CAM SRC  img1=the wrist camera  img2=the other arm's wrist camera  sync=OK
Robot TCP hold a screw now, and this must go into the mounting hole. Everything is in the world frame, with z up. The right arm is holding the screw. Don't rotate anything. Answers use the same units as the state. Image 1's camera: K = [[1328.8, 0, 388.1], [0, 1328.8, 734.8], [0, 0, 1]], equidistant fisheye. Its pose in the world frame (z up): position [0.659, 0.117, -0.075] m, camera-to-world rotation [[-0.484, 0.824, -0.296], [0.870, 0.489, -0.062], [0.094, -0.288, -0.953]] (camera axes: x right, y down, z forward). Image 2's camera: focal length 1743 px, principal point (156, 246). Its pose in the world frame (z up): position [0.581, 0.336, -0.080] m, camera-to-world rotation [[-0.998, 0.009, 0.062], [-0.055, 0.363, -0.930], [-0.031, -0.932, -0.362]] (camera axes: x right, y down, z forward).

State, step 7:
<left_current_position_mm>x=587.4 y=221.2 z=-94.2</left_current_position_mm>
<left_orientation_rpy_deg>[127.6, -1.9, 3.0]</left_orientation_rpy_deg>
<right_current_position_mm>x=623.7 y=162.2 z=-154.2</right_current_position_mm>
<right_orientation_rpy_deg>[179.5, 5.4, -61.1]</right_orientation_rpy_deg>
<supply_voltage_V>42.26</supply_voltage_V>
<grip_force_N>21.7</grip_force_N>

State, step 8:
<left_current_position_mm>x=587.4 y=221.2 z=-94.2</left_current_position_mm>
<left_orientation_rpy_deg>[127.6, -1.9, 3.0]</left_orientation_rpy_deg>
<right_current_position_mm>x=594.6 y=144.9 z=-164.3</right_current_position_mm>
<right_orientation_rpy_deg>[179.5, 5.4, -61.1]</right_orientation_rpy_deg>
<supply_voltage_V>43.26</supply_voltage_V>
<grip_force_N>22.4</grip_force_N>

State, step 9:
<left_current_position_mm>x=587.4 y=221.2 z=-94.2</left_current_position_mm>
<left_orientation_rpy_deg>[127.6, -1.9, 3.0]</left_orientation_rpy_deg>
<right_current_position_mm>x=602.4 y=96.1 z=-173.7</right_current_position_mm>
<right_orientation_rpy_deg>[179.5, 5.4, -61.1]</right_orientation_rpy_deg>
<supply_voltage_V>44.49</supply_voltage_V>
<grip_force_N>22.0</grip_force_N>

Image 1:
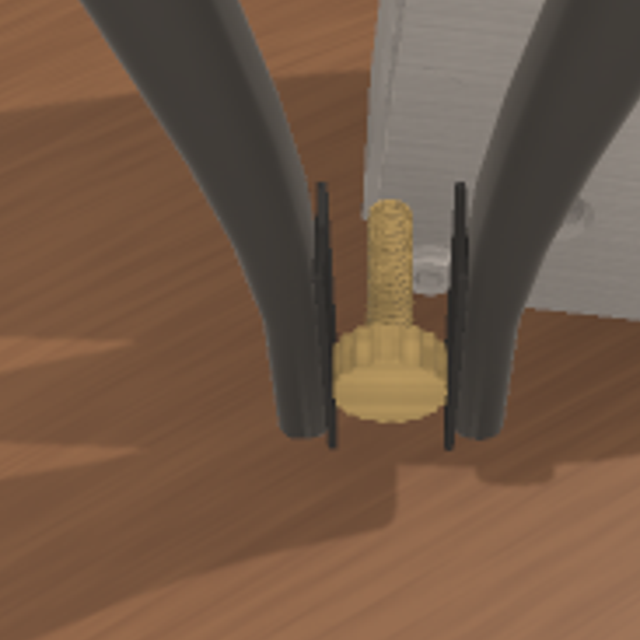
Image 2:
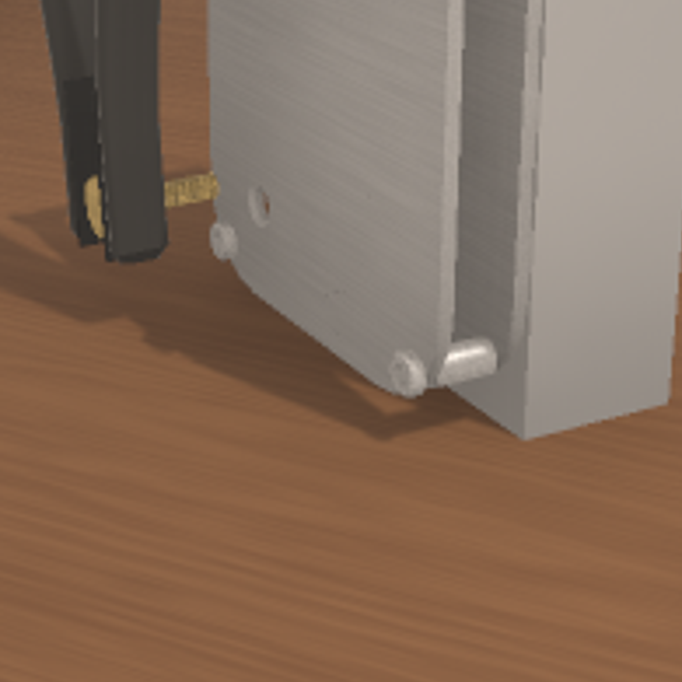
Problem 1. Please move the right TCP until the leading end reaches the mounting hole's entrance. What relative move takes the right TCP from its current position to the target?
x=-6.8 y=13.0 z=1.5
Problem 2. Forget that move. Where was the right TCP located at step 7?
x=623.7 y=162.2 z=-154.2
